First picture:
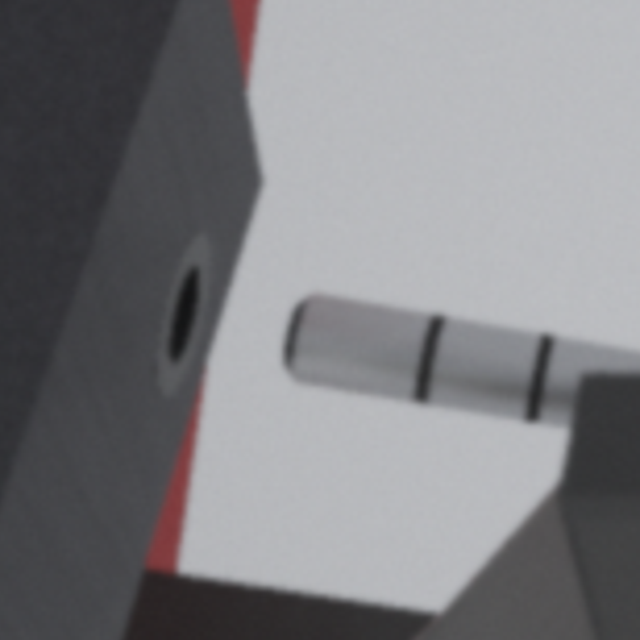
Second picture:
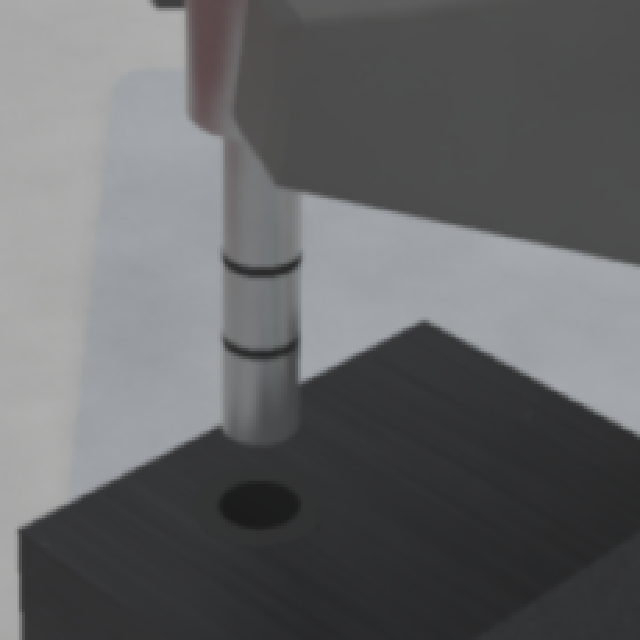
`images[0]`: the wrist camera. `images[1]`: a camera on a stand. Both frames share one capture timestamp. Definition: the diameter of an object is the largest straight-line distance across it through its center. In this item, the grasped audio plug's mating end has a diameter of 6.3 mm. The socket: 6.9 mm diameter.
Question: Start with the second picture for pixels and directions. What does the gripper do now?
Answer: It's lined up and straight, so guide it straight in.
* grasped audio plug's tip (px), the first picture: (291, 334)
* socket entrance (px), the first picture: (184, 314)
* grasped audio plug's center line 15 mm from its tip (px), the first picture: (511, 373)
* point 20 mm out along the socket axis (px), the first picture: (482, 366)
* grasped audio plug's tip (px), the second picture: (260, 432)
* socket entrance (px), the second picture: (259, 505)
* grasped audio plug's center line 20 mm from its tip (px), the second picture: (262, 219)
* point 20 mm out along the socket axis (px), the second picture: (261, 297)
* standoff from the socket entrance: 7.1 mm
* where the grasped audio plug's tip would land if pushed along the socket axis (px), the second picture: (259, 504)
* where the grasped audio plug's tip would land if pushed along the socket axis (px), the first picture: (183, 316)
